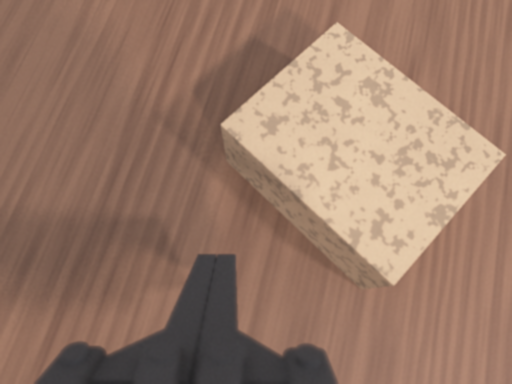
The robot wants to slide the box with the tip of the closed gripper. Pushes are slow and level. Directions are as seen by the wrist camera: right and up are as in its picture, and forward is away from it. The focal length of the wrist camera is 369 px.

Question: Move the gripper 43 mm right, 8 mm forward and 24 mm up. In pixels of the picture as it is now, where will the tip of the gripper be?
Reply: [351, 206]

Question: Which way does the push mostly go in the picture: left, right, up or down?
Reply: right

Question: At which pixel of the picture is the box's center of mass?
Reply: [349, 158]

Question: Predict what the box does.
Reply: It slides, and turns counterclockwise by about 15° (seen from above).
